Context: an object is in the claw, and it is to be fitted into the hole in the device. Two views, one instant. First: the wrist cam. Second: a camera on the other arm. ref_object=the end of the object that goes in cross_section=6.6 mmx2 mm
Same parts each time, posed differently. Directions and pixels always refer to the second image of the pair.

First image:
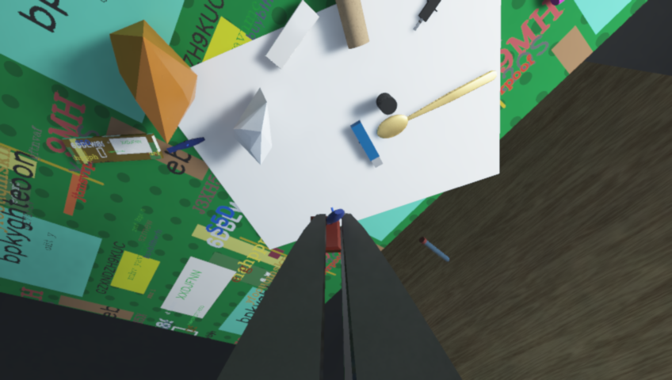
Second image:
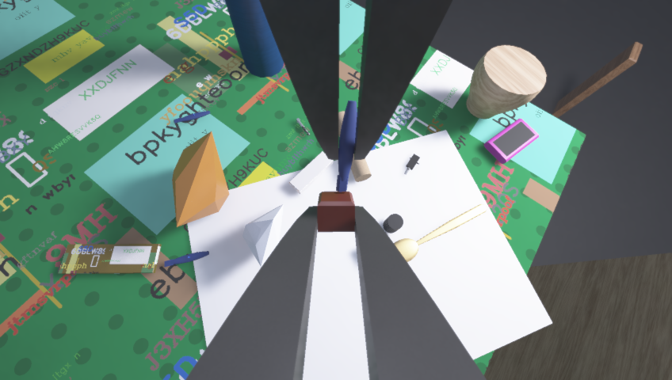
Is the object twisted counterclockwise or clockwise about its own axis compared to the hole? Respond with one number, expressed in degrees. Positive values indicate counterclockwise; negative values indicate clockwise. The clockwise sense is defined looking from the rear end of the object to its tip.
16

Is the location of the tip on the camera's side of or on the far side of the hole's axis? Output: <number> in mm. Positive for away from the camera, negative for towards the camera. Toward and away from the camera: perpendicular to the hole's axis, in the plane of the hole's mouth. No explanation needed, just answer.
0
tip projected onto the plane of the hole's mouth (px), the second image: [341, 192]
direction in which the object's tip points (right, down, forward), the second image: [-0.10, 0.92, 0.39]
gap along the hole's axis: 1 mm

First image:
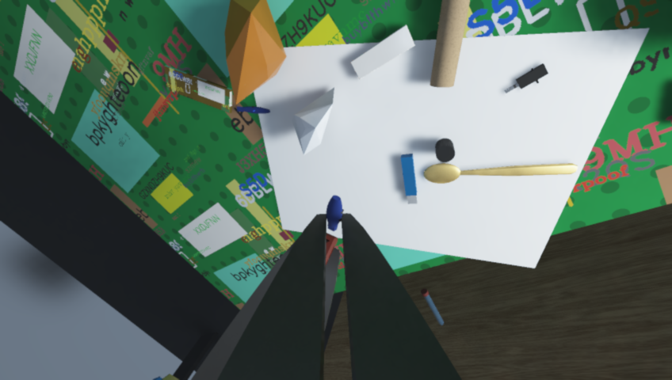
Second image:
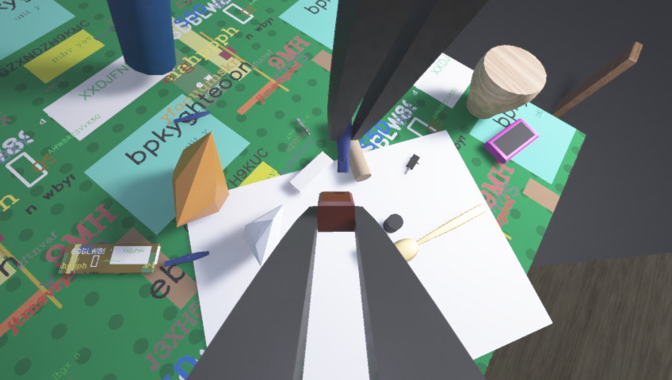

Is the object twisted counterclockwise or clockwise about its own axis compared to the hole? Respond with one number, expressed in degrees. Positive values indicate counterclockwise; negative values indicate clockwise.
-1

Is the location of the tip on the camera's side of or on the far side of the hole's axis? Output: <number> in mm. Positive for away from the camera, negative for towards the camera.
7
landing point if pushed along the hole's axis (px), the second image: [343, 189]
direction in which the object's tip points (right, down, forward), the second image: [-0.01, 0.99, 0.15]
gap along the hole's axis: 10 mm

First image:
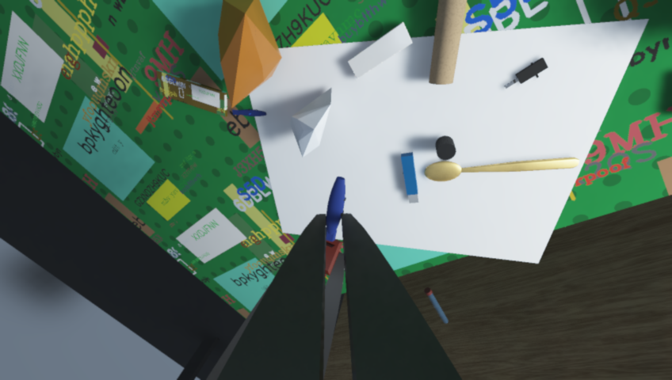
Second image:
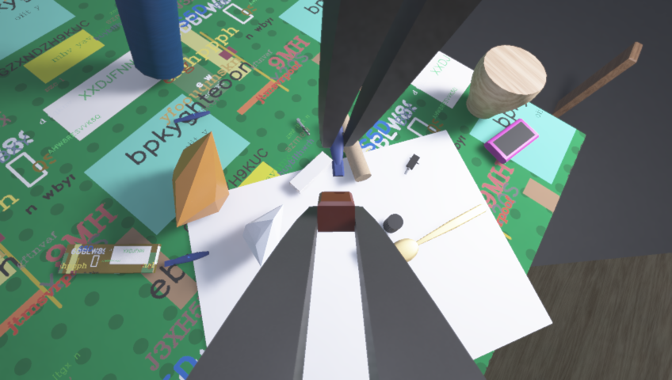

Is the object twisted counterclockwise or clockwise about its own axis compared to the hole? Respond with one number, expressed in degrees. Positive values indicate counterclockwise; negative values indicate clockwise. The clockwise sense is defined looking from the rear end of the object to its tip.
6

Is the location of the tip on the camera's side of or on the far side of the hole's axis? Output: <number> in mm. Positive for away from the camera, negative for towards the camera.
2
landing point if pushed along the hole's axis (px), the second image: [338, 192]
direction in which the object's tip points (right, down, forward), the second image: [0.08, 0.97, -0.25]
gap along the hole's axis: 9 mm
